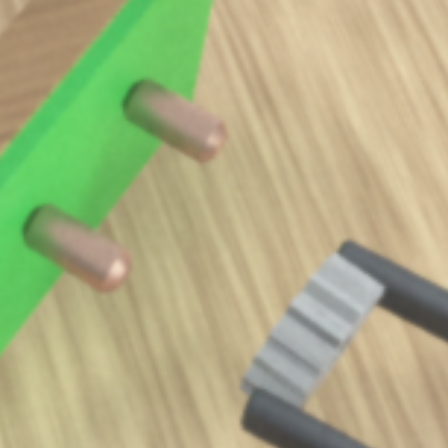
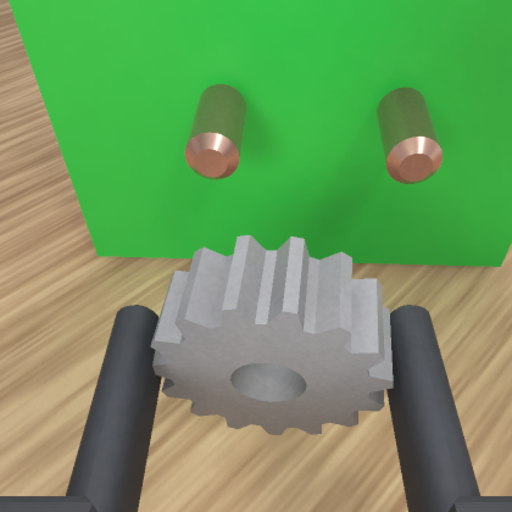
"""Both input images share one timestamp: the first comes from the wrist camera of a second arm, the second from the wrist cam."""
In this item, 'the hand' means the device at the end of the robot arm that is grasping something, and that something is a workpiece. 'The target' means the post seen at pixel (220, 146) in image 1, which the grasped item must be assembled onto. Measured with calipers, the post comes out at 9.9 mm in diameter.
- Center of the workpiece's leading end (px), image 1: (287, 320)
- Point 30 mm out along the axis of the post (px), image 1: (349, 221)
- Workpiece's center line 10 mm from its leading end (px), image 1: (329, 351)
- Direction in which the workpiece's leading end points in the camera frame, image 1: [-0.79, -0.56, 0.23]
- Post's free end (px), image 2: (415, 167)
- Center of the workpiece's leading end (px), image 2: (276, 314)
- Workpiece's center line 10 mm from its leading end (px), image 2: (269, 373)
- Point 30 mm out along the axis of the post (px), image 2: (447, 293)
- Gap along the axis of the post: 30.0 mm
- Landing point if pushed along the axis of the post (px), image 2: (282, 189)
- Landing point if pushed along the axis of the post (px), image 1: (156, 242)
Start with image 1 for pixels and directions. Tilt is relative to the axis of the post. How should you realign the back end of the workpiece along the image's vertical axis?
Tilt it up
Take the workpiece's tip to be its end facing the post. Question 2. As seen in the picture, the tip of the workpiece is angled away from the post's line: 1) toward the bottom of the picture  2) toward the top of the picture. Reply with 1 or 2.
2
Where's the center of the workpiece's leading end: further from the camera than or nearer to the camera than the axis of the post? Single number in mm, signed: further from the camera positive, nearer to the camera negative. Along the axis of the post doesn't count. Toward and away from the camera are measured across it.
-7.2
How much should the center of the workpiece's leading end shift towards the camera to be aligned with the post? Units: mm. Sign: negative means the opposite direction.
-7.2
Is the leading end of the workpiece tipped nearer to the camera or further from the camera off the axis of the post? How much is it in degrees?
1° nearer
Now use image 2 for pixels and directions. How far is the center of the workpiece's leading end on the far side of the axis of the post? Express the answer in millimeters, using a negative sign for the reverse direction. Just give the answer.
0.9
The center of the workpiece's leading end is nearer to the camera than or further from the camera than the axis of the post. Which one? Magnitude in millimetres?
0.9 mm further
